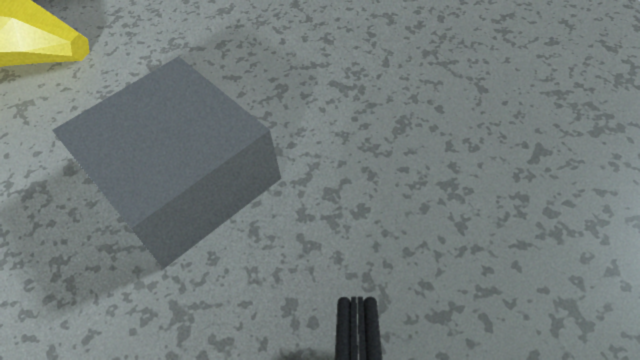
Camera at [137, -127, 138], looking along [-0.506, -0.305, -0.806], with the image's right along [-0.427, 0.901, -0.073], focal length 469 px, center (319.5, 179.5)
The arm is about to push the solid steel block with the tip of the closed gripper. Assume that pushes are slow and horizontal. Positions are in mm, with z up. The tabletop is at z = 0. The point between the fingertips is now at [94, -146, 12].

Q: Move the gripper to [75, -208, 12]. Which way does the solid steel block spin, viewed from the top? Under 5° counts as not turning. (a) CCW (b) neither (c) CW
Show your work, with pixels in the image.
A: The push goes from [357, 311] to [208, 187].
In the image, it goes mostly left.
The center of mass is at [171, 155].
The push's line passes through the center of mass.
Pushing left, through the center of mass, slides it with almost no turn.
Answer: b
